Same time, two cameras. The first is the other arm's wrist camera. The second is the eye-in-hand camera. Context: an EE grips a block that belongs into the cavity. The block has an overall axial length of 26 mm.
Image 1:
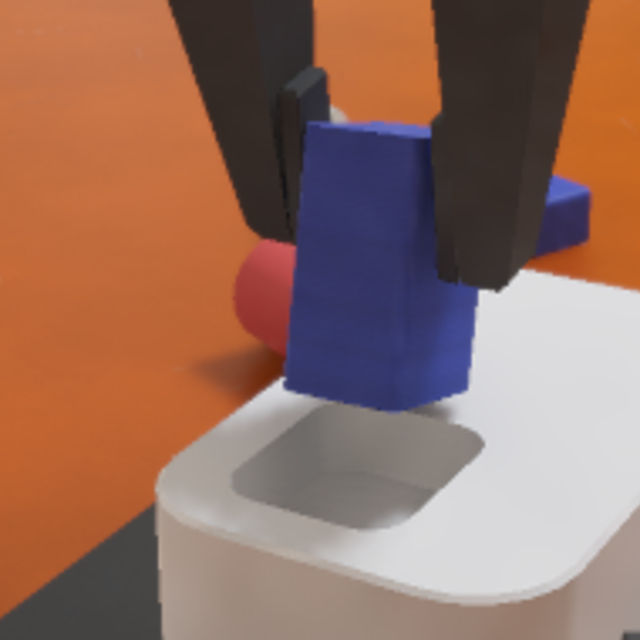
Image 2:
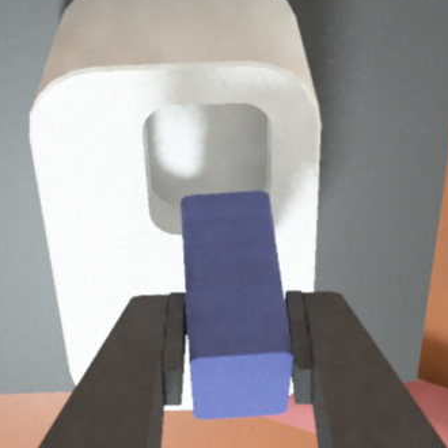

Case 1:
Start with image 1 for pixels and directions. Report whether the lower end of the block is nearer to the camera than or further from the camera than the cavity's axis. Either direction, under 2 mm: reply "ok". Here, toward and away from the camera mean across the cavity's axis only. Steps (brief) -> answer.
Image 1: leading end at (377, 390), cavity at (358, 461)
Image 2: leading end at (225, 229), cavity at (208, 172)
Let g be the gap along the axis, d the offset away from image 1's camera, and s the offset to the right in image 1
s ≈ 1.8 mm
In image 1 it looks 7.0 mm out along the axis: 0.88 g + 0.47 d = 7.0
In image 2 it looks 2.3 mm across the axis (right is positive): 0.49 d - 0.87 s = 2.3
Solving: g = 3.7 mm, d = 7.9 mm
Answer: further
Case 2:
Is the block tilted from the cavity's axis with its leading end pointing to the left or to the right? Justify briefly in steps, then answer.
Leading end at (377, 390)
20 mm back along its center line: (397, 187)
If it were straight, that would be at (378, 198)
The difference has a component of 19.4 px to the right
At about 10.58 px/mm, that's 19.4 / 10.58 = 1.8 mm
Its rear end leans asin(1.8 / 20) = 5° that way, so its leading end points to the left
Answer: left
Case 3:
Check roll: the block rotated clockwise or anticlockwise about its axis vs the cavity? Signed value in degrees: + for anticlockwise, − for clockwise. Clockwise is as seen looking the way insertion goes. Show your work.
Across its leading end, its midline runs from (320, 378) to (436, 401)
Matched to the cavity, that would run from (320, 378) to (436, 401)
So it's rolled about 0°
Answer: 0
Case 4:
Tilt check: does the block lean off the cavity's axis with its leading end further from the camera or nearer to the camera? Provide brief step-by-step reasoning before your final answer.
If it were straight, the block would be seen about 64° from end-on
It's seen about 79° from end-on
Its rear end leans 79 - 64 = 15° further from the camera, so its leading end points nearer to the camera
Answer: nearer
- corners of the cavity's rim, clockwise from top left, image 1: (210, 488), (333, 393), (500, 434), (388, 539)
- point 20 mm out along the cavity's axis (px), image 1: (358, 266)
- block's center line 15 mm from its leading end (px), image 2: (233, 316)
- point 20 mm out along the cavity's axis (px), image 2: (210, 259)
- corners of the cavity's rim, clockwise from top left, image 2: (139, 106), (271, 101), (270, 232), (150, 236)
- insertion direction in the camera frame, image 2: [0.00, -0.54, 0.84]
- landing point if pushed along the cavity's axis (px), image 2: (224, 214)
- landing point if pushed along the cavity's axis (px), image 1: (377, 423)
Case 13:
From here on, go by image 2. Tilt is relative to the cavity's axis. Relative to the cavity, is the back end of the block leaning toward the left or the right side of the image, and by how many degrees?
Toward the right side, 2 degrees
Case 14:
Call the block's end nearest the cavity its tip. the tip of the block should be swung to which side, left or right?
right
